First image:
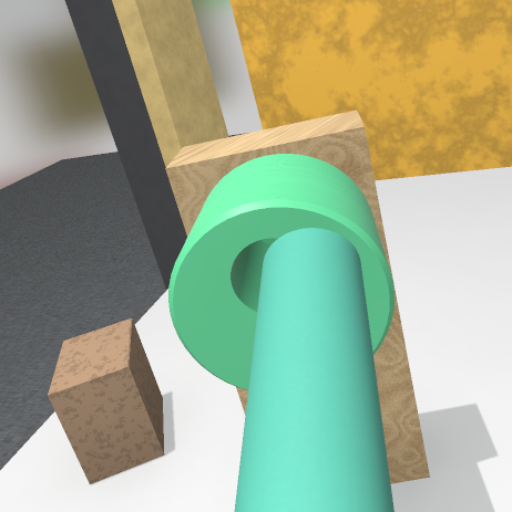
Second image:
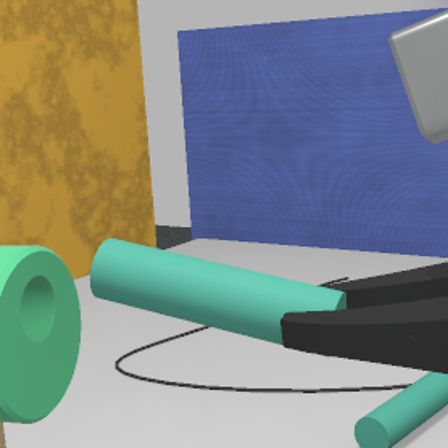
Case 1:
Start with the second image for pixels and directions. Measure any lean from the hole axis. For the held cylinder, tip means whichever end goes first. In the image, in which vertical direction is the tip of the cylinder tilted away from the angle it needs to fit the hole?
Up

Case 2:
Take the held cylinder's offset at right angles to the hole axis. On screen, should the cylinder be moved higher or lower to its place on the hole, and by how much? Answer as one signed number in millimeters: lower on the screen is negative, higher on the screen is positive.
-15.2 mm

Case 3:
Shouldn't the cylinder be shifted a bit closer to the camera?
Yes

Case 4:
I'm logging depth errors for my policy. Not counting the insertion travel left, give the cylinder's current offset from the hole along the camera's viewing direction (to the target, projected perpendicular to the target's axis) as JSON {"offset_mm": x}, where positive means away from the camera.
{"offset_mm": 9.0}
